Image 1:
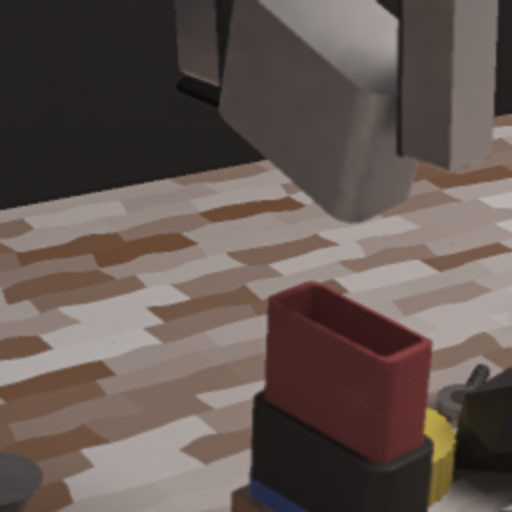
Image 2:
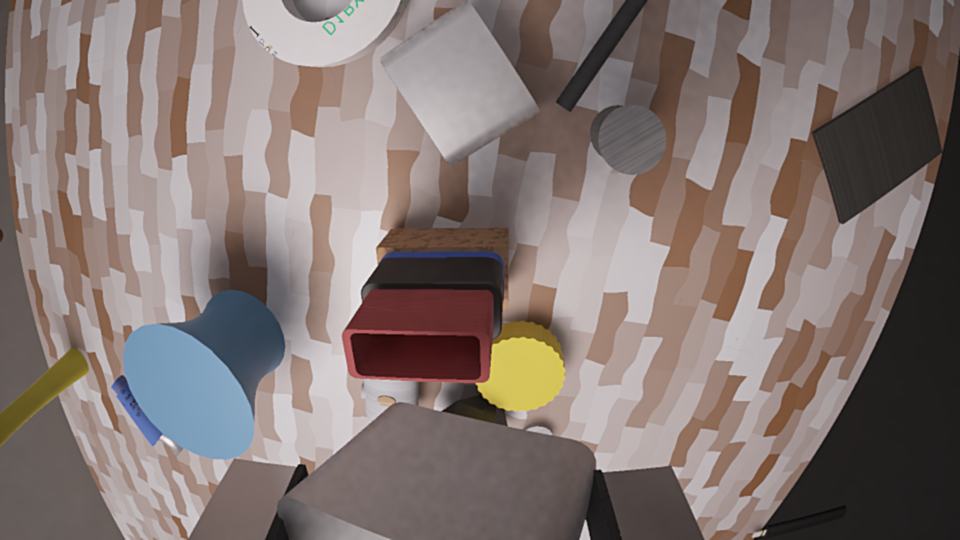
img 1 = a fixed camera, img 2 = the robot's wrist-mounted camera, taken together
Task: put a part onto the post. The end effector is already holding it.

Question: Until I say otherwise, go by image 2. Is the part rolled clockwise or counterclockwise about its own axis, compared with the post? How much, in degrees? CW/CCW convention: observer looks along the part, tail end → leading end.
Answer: 1.4 degrees clockwise

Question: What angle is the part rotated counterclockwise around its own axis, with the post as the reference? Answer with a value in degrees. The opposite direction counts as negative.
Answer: -1.4

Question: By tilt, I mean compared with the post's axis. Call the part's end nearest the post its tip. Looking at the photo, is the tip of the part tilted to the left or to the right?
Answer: To the right.

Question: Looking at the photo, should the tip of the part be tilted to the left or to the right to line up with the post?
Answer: To the left.

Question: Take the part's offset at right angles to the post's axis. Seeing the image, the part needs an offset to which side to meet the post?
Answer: The left

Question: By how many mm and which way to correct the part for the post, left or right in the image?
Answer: 19.3 mm left

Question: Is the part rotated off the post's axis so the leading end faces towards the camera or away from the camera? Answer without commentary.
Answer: Away

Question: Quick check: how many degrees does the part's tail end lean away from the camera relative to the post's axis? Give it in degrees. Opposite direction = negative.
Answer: -4.8

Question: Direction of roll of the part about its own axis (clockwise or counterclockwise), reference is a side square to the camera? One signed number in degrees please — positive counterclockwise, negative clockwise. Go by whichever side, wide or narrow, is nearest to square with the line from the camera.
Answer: 23.0

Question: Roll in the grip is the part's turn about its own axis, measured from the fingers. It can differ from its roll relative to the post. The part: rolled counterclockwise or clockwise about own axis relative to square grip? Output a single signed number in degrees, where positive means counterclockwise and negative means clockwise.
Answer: -1.8

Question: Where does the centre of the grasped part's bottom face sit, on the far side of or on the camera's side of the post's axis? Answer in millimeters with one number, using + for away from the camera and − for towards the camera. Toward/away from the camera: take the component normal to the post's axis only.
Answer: 1.6

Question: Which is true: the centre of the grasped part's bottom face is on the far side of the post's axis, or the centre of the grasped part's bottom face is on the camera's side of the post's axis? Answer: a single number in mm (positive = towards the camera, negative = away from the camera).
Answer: -1.6
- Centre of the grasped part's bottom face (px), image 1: (314, 150)
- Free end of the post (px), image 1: (349, 320)
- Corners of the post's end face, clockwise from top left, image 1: (263, 298), (312, 279), (437, 342), (389, 364)
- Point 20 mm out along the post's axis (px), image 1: (355, 234)
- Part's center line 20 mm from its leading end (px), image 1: (328, 75)
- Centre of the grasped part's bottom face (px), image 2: (483, 465)
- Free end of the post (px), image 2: (414, 357)
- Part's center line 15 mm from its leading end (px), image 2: (452, 512)
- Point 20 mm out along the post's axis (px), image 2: (398, 406)
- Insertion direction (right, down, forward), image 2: [0.06, -0.37, 0.93]
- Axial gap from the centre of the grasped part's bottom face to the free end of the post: 30.5 mm
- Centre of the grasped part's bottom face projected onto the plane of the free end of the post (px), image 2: (490, 378)
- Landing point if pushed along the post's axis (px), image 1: (307, 281)

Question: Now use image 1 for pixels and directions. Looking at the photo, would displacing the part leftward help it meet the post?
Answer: No

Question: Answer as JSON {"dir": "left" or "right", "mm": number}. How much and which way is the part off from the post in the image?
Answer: {"dir": "left", "mm": 9.4}
